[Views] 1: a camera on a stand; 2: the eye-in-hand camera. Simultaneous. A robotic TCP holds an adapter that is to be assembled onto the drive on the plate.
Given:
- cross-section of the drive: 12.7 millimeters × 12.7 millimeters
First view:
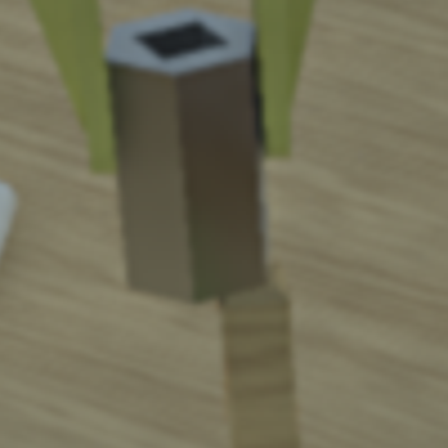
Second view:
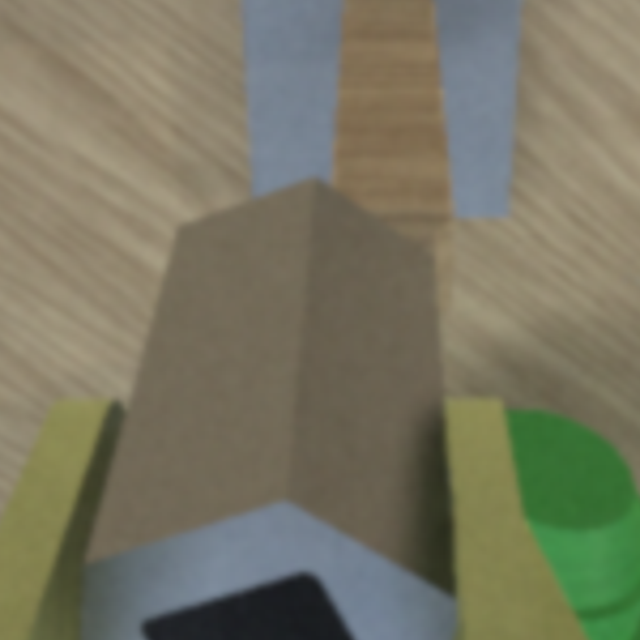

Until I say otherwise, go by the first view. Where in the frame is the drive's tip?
(251,278)
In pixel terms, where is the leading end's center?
(200,269)
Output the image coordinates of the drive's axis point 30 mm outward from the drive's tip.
(240,132)
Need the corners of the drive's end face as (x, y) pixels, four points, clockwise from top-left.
(220,266), (277,261), (283,289), (225,295)
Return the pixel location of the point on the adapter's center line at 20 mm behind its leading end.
(191,170)
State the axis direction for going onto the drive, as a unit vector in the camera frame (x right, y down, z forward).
[-0.01, 0.86, 0.51]
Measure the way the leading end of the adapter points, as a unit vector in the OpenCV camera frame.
[0.00, 0.88, 0.48]
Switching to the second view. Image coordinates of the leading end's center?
(299,301)
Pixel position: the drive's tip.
(391,274)
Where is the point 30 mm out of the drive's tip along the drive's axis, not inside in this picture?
(394,480)
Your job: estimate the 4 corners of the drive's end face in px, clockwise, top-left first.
(339,230), (444,230), (442,316), (340,316)
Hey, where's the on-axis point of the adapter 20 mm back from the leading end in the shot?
(286,428)
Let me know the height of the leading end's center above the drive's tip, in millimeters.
3.4 mm
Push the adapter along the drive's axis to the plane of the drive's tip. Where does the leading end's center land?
(301,282)
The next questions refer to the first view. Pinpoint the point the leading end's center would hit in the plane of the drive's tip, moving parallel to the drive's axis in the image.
(201,285)
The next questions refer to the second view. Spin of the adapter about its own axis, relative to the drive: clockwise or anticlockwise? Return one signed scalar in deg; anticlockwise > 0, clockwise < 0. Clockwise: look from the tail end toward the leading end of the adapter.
22
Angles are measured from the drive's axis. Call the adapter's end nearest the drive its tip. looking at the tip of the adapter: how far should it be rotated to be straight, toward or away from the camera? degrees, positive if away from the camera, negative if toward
-2°
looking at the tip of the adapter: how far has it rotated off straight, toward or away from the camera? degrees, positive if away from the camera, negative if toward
+2°
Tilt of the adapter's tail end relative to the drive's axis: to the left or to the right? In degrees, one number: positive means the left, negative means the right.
0
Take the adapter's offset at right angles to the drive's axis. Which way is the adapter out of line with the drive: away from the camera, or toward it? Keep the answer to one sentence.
It is out of line away from the camera.
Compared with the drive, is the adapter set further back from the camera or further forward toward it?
Further back
